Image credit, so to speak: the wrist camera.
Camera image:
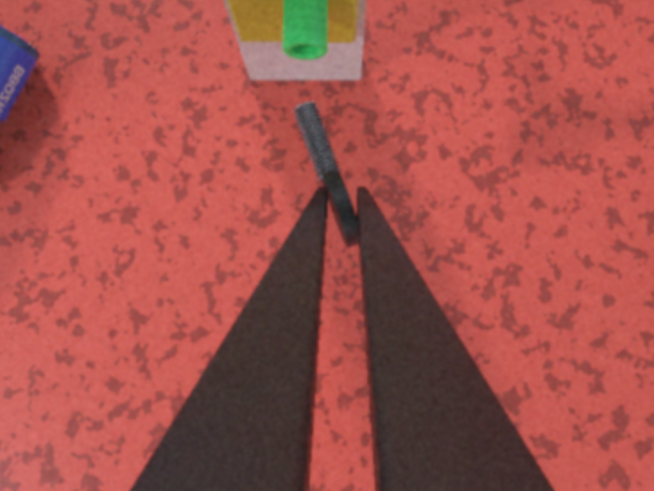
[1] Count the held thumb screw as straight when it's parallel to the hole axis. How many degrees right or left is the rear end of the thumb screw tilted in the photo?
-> 19.9° right.
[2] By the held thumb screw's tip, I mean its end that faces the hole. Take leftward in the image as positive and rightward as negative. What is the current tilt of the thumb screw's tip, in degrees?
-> 19.9°
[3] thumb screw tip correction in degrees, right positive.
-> 19.9
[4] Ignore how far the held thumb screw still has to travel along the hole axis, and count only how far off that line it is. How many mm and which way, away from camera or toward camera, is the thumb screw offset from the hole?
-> 5 mm away from the camera.
